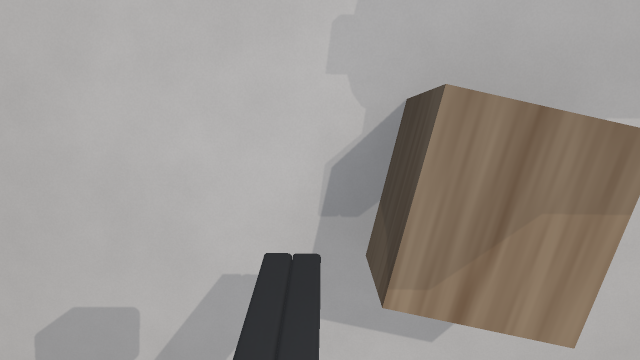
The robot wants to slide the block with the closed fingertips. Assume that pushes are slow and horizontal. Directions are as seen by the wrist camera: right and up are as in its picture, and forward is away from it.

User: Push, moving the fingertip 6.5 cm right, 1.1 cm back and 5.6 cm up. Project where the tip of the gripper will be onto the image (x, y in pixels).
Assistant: [517, 94]

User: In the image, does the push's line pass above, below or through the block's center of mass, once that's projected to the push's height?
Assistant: Above it

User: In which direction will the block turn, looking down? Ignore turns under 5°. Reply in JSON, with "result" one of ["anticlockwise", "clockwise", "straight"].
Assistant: {"result": "clockwise"}

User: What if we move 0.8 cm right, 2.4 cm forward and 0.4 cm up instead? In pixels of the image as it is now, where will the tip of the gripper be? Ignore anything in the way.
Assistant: [317, 247]

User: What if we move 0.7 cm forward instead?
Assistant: [295, 268]
